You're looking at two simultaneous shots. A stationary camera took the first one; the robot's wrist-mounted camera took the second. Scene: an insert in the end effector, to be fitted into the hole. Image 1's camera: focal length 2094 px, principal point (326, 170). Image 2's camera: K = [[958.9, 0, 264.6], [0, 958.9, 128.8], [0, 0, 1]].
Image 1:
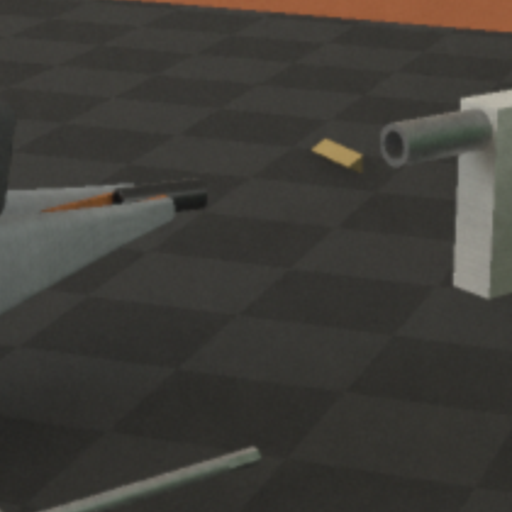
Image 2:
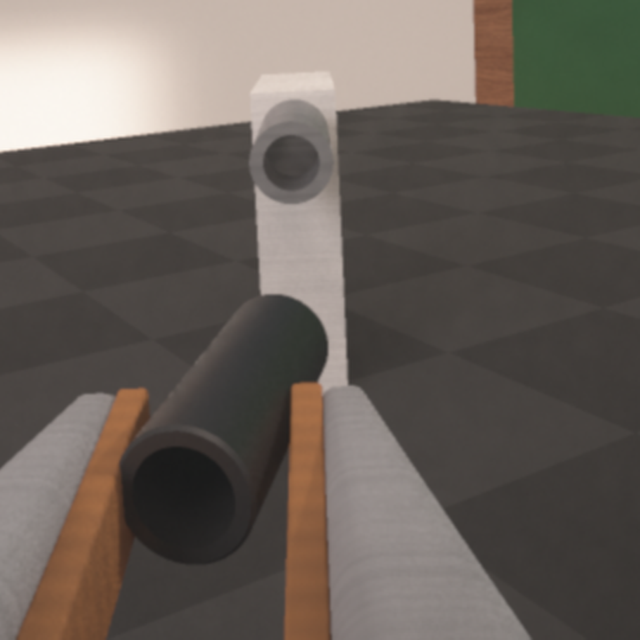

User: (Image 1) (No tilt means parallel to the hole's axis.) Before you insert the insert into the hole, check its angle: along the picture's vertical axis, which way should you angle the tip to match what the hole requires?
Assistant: Up

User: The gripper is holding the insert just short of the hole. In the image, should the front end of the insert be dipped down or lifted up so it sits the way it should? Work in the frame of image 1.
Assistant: up

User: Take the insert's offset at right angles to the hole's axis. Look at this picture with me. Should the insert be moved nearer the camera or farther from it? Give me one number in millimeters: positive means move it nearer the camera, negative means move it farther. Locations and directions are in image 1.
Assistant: +1 mm

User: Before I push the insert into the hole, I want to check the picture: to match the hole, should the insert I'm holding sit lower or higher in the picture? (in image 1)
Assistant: higher

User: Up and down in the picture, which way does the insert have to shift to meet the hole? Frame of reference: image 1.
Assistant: Up

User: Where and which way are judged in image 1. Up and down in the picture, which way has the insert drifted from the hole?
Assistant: Down

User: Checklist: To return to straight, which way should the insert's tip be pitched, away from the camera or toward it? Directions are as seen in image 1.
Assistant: The tip should be pitched 10° away from the camera.

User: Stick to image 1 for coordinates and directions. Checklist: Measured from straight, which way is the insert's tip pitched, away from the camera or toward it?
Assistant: The tip is pitched 10° toward the camera.

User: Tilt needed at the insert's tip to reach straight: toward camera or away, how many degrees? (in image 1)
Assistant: Away, 10°
